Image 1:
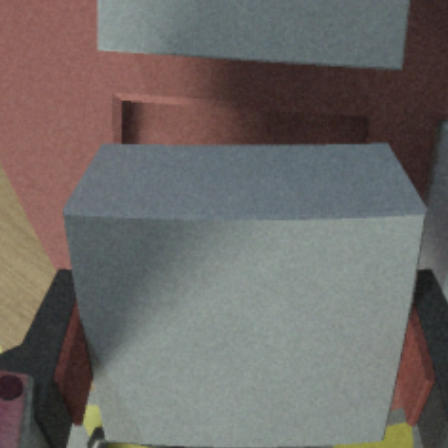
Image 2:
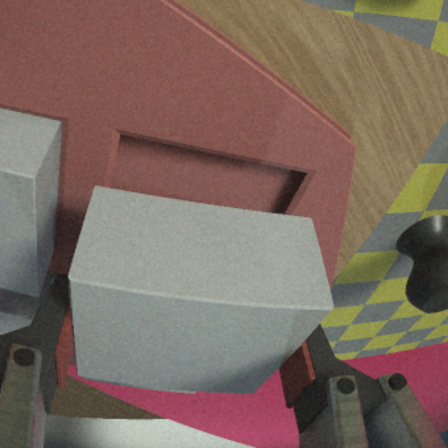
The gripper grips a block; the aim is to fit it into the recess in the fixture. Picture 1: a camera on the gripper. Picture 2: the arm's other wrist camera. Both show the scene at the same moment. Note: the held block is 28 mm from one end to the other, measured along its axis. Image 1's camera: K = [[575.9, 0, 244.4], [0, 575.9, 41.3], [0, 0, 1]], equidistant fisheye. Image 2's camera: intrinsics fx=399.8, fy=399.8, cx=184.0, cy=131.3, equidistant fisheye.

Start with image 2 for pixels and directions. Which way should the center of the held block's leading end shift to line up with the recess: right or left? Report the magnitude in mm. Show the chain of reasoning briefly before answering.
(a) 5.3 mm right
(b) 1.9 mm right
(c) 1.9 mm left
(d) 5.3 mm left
Leading end at [186, 268], recess at [193, 223]
Gap along the axis ≈ 18.4 mm
Pushed straight in, it lands at [187, 222]
Its miss has a component of 5.8 px left
Scale that way ≈ 3.1 px/mm
Offset = 5.8 / 3.1 = 1.9 mm
So: b

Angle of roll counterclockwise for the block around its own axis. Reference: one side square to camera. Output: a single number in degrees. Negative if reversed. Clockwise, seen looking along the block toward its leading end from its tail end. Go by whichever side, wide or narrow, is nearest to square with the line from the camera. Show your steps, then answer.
Across its leading end, its midline runs from [94, 253] to [274, 278]
Square to the camera, that would run from [95, 262] to [278, 269]
So it's rolled about 9° clockwise
So: -9

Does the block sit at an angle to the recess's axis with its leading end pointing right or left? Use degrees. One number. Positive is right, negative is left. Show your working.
Leading end at [186, 268]
20 mm back along its center line: [184, 328]
If it were straight, that would be at [185, 328]
The difference has a component of 1.5 px left
At about 3.88 px/mm, that's 1.5 / 3.88 = 0.4 mm
Its tail end leans asin(0.4 / 20) = 1° that way, so its leading end points right
So: 1

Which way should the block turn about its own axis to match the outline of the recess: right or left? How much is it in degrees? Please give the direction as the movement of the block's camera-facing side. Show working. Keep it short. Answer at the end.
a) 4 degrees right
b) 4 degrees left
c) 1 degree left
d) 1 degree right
Across its leading end, its midline runs from [94, 253] to [274, 278]
Matched to the recess, that would run from [94, 250] to [272, 281]
So it's rolled about 4° left
So: a

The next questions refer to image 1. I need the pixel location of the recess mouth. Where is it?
[238, 221]

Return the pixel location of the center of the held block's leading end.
[244, 264]

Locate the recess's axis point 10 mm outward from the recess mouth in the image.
[237, 243]

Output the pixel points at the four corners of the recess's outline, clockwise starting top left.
[120, 101], [371, 118], [339, 315], [125, 301]

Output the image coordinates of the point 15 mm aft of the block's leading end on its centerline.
[244, 308]

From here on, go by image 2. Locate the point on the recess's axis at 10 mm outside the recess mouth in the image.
[193, 247]

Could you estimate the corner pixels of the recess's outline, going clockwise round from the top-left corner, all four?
[119, 135], [308, 174], [244, 282], [98, 258]

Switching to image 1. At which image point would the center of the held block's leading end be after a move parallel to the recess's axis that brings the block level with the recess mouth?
[246, 221]
